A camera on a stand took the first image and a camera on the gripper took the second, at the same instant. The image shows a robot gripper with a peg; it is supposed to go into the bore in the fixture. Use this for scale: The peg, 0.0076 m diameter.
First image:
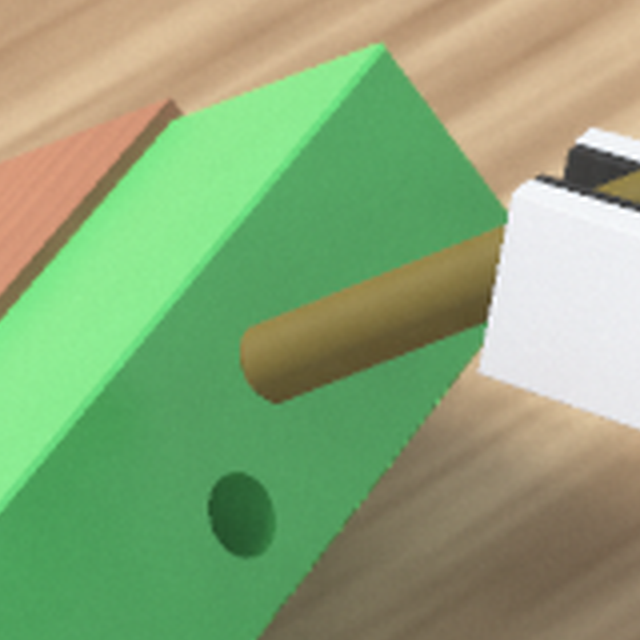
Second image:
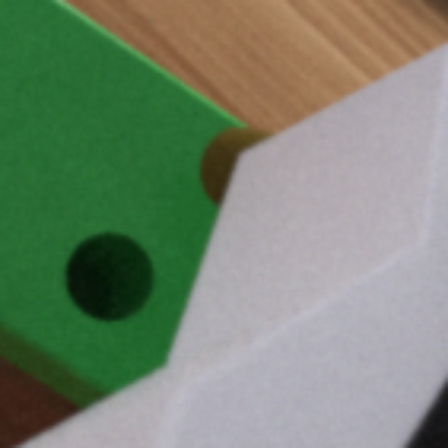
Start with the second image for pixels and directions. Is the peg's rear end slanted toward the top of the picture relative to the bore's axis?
no
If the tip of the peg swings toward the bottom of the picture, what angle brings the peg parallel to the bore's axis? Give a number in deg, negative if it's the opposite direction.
14
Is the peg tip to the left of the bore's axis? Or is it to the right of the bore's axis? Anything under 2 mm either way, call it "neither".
right
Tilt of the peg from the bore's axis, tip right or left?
left
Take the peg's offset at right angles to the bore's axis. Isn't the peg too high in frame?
Yes
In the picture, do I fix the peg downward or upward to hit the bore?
Fix it downward in the picture.
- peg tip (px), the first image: (257, 368)
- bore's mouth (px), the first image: (242, 515)
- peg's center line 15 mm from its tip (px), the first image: (390, 315)
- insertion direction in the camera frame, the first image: [-0.61, 0.25, 0.75]
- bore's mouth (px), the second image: (109, 277)
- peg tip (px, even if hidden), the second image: (235, 168)
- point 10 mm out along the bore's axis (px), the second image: (125, 268)
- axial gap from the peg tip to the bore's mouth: 11.2 mm
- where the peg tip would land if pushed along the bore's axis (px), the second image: (210, 184)
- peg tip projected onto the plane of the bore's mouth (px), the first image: (181, 392)
